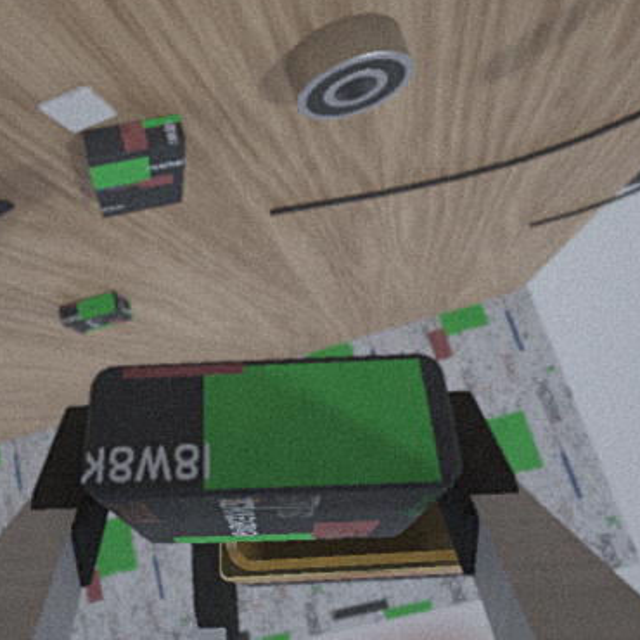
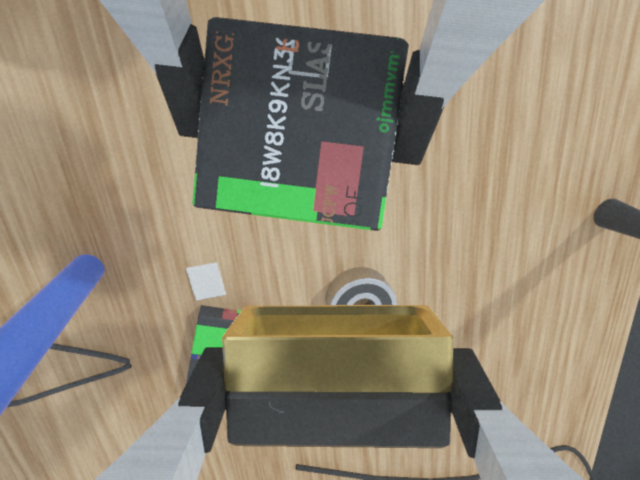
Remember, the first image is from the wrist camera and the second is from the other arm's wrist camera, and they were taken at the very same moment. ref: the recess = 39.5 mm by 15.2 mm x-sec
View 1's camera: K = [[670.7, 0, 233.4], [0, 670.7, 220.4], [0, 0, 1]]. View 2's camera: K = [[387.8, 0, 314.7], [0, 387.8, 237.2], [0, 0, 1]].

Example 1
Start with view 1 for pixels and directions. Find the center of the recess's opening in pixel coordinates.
(344, 506)

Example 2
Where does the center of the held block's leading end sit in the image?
(270, 489)

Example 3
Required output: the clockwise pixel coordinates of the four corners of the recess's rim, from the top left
(232, 469), (452, 452), (471, 548), (235, 561)

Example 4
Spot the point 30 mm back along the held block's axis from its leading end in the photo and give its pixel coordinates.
(268, 435)

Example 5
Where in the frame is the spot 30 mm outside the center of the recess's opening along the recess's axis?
(332, 472)

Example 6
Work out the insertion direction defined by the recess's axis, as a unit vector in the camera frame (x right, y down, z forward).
[0.20, 0.51, 0.84]

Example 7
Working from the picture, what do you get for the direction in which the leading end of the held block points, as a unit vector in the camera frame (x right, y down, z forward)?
[0.06, 0.53, 0.84]

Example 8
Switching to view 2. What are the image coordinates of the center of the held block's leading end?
(288, 217)

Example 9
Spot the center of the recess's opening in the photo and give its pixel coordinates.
(335, 319)

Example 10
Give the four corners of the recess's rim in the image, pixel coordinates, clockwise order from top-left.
(253, 308), (419, 307), (436, 331), (238, 332)

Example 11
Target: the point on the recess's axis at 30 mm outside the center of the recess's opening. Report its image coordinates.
(334, 180)

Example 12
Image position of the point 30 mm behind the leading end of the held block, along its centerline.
(306, 69)

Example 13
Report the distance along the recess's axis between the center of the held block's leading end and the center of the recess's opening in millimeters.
22.5 mm

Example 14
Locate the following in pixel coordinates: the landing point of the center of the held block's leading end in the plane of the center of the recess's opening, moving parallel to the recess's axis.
(291, 319)

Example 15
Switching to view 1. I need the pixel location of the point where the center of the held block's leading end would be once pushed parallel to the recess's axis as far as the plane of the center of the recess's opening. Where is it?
(290, 511)

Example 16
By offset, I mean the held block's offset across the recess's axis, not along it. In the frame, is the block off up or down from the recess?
down

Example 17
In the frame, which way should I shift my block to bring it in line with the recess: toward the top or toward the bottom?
top

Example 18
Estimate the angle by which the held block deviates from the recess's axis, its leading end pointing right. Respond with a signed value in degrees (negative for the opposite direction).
-8

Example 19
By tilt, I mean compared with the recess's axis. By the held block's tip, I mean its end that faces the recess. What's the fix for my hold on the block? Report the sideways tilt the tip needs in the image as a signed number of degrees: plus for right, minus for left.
8°
